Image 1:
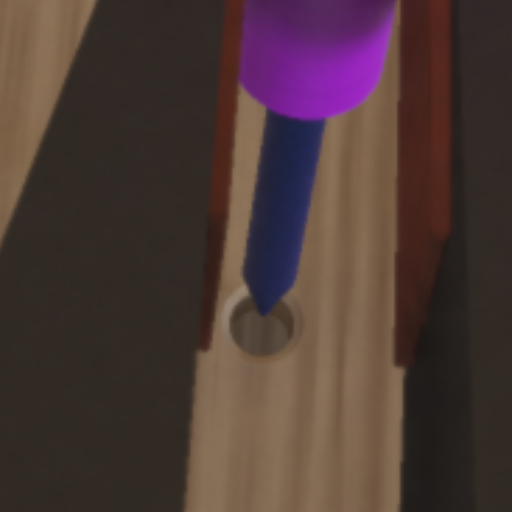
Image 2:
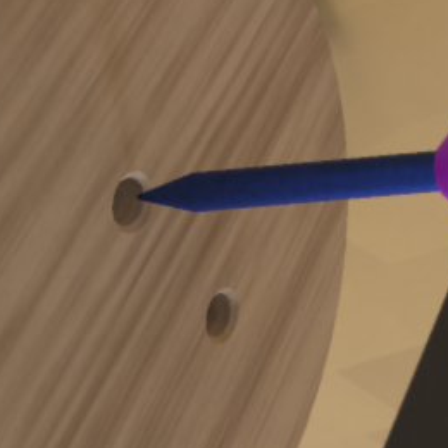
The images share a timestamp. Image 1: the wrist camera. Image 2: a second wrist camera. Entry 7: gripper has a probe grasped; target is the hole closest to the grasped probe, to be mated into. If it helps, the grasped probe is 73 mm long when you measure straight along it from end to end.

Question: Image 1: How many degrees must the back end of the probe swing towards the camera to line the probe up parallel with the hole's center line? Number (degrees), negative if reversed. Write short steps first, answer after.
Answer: Tip at [262, 312]
20 mm back along its center line: [295, 121]
If it were straight, that would be at [286, 204]
The difference has a component of 85.3 px further from the camera
At about 19.09 px/mm, that's 85.3 / 19.09 = 4.5 mm
Its back end leans asin(4.5 / 20) = 13° that way, so its tip points nearer to the camera
Final answer: 13

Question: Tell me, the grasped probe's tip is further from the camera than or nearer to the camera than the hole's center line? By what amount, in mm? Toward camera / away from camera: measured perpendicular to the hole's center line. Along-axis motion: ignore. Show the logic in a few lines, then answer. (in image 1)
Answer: Image 1: tip at [262, 312], hole at [262, 322]
Image 2: tip at [138, 197], hole at [133, 202]
Let g be the gap along the axis, d the offset away from image 1's camera, and s the offset to the right in image 1
s ≈ -0.1 mm
In image 1 it looks 0.5 mm out along the axis: 0.26 g + 0.96 d = 0.5
In image 2 it looks 0.3 mm out along the axis: 0.8 g + 0.4 d + 0.46 s = 0.3
Solving: g = 0.2 mm, d = 0.5 mm
Final answer: Further, 0.5 mm

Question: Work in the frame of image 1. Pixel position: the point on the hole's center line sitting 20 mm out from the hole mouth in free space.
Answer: [286, 215]

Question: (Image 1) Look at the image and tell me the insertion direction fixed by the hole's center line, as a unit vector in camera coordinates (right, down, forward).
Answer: [-0.09, 0.48, 0.87]

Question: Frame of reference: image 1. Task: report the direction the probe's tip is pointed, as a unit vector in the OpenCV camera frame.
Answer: [-0.11, 0.66, 0.74]

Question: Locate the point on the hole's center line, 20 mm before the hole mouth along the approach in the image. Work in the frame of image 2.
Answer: [366, 229]

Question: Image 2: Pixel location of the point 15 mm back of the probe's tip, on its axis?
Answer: [324, 181]

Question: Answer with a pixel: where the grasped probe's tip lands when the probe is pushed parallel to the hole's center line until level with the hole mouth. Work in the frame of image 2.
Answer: [136, 197]

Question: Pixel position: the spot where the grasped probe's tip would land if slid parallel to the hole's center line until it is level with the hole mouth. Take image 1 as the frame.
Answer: [262, 313]
